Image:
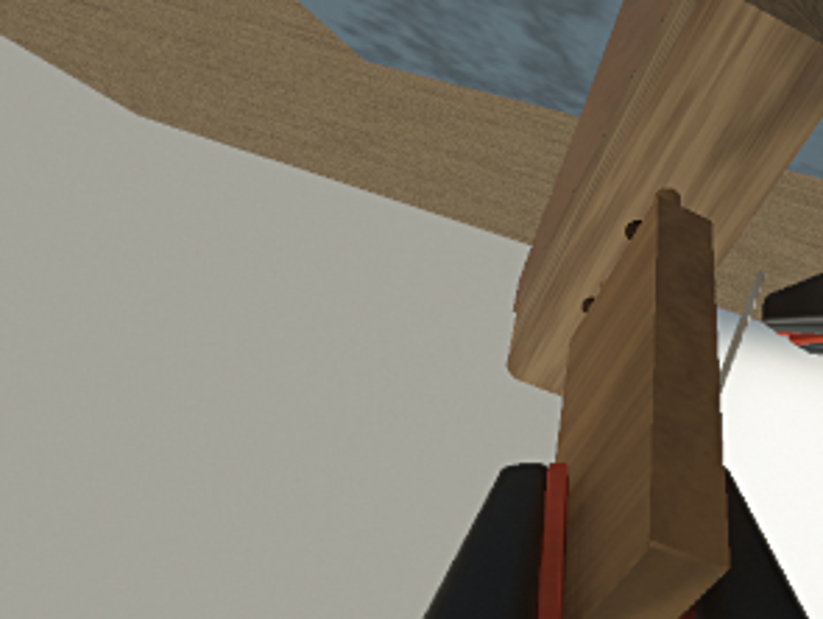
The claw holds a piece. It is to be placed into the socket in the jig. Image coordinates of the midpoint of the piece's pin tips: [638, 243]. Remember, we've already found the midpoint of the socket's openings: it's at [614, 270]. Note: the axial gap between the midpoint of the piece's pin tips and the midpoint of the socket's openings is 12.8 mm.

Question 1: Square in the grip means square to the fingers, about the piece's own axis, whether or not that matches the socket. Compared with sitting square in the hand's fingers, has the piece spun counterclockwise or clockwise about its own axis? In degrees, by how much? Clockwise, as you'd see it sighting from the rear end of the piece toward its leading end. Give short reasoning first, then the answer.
Across its leading end, its midline runs from [627, 238] to [650, 249]
Square in the fingers, that would run from [625, 243] to [651, 244]
So it's rolled about 27° clockwise
=> 27 degrees clockwise
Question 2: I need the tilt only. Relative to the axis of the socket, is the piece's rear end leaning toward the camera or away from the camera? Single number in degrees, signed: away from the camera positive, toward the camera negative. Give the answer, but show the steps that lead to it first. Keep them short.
If it were straight, the piece would be seen about 33° from end-on
It's seen about 33° from end-on
Its rear end leans 33 - 33 = 0°
=> 0
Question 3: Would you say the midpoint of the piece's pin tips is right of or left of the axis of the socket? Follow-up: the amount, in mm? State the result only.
3.7 mm right
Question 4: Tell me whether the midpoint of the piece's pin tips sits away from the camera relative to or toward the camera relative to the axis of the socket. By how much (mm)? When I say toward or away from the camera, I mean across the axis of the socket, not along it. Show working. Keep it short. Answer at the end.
Leading end at [638, 243], socket at [614, 270]
Gap along the axis ≈ 12.8 mm
Pushed straight in, it lands at [640, 200]
Its miss has a component of 71.7 px toward the camera
Scale that way ≈ 5.01 px/mm
Offset = 71.7 / 5.01 = 14.3 mm
=> 14.3 mm toward
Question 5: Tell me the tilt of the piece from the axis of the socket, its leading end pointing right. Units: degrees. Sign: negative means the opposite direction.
0
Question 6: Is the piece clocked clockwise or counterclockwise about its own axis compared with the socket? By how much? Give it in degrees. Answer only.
1 degree clockwise
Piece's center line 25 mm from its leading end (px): [633, 346]
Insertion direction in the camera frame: [0.05, -0.72, 0.69]
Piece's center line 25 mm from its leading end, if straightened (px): [633, 346]
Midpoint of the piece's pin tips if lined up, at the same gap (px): [611, 315]
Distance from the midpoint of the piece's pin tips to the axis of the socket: 14.8 mm
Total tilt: 0 degrees
